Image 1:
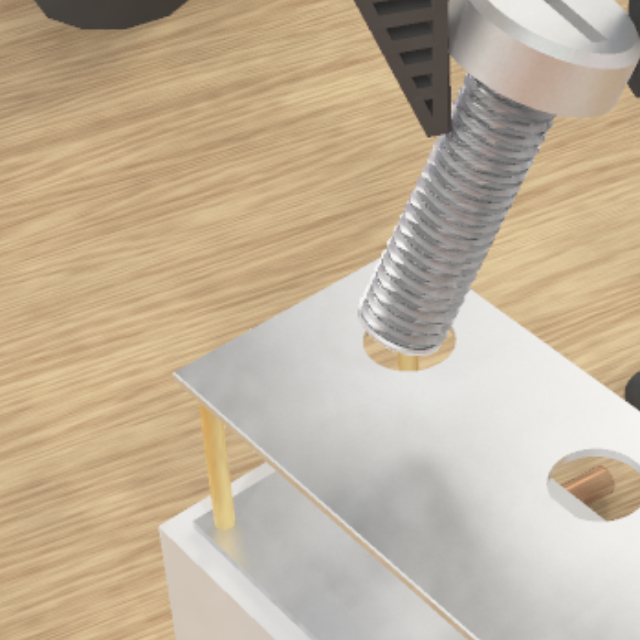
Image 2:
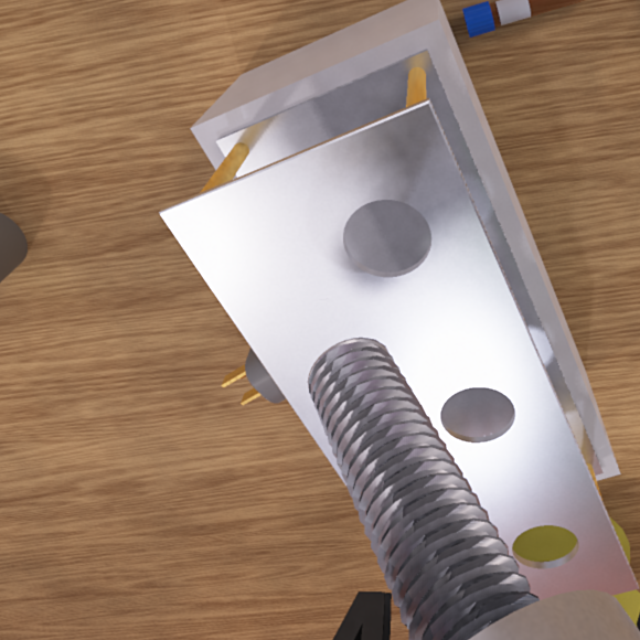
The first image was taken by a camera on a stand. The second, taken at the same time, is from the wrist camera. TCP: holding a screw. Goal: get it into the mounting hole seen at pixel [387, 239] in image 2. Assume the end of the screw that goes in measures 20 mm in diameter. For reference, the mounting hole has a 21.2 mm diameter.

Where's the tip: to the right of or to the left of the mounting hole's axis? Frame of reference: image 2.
left

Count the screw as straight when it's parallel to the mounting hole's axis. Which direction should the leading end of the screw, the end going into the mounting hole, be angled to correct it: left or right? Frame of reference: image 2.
right

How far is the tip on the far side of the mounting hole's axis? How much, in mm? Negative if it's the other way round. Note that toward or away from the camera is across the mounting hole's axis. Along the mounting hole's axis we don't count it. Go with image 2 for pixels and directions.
21.5

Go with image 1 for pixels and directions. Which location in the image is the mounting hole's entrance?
(409, 339)

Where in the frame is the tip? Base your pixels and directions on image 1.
(399, 327)

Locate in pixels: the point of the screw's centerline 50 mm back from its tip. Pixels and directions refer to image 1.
(491, 137)

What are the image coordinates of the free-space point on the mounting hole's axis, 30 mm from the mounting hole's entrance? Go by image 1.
(405, 236)

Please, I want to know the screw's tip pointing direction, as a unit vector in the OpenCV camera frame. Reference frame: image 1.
[-0.36, 0.78, 0.51]

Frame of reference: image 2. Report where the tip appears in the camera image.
(349, 371)

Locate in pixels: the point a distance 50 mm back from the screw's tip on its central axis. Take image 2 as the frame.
(449, 569)

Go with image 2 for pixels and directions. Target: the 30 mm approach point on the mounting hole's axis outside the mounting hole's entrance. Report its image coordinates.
(380, 313)

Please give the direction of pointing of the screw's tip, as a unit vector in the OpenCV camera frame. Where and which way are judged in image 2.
[-0.40, -0.45, 0.80]

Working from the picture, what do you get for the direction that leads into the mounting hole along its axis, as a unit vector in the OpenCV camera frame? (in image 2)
[0.00, -0.46, 0.89]

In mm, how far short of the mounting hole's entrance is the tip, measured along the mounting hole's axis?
23.1 mm

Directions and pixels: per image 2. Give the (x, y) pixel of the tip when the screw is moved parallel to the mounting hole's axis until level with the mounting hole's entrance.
(358, 310)

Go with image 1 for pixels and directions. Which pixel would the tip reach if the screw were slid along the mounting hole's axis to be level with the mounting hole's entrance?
(402, 407)

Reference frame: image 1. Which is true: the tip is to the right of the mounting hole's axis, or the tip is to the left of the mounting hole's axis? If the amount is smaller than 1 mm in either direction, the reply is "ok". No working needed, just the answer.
left

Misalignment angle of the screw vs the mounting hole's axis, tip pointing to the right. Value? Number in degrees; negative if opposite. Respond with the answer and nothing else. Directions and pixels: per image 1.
-24
